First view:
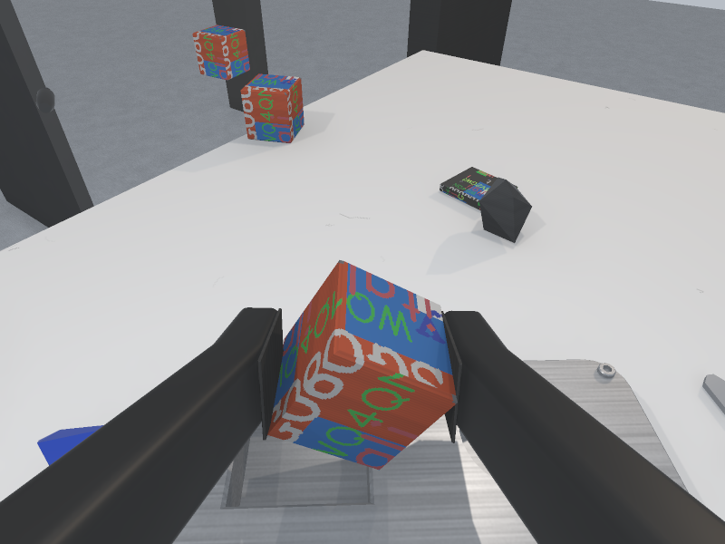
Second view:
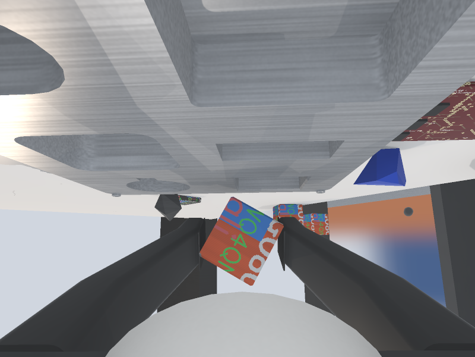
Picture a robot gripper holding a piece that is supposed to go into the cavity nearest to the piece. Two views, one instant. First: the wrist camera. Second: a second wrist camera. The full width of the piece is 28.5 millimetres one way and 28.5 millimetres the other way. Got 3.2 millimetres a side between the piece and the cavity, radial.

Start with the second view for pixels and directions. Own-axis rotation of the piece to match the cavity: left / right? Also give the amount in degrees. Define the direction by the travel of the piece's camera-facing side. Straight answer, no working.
3 deg left

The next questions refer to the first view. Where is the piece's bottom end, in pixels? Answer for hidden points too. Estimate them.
(327, 402)

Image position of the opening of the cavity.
(302, 437)

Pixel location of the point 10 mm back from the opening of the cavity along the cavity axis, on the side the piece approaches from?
(299, 415)

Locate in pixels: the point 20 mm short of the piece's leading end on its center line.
(368, 356)

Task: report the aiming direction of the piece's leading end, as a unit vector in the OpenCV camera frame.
[-0.50, 0.67, 0.54]

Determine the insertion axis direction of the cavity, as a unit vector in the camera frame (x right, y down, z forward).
[-0.01, 0.76, 0.65]

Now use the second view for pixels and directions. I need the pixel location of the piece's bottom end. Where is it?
(256, 212)

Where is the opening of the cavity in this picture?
(270, 184)

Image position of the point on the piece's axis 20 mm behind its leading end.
(237, 247)

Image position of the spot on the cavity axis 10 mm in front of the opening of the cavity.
(270, 203)

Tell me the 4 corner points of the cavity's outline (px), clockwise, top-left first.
(234, 178), (309, 176), (299, 189), (238, 191)

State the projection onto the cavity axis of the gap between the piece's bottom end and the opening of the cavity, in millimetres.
14.4

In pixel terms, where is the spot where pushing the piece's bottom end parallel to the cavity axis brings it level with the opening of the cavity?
(256, 185)

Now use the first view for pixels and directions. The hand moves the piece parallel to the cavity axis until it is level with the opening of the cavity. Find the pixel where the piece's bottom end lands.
(329, 434)
